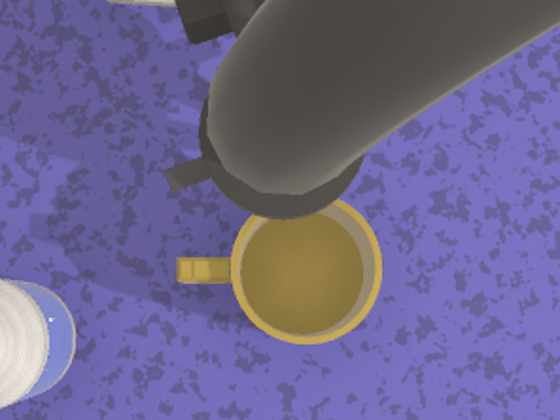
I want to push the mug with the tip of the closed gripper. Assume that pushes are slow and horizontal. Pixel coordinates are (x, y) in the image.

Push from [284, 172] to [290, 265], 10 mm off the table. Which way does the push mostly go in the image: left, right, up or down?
down

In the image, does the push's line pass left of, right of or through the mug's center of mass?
Through it

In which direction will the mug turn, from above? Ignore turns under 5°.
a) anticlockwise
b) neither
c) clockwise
b
